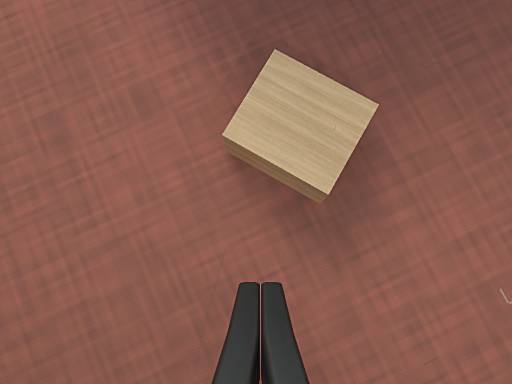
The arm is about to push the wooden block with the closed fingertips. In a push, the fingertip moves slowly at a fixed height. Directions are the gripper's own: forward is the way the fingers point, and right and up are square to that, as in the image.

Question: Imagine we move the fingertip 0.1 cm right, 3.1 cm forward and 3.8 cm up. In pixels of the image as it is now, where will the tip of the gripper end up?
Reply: (262, 124)

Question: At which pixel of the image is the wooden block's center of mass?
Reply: (298, 129)

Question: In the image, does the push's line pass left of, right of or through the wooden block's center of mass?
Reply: Left of it

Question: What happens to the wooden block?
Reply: It slides, and turns clockwise by about 35° (seen from above).

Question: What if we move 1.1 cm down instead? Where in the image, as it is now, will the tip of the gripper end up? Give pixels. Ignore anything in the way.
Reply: (260, 338)

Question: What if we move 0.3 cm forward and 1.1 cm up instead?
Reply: (260, 264)

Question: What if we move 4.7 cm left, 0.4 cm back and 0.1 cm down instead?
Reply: (74, 322)

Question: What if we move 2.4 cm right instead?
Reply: (354, 308)
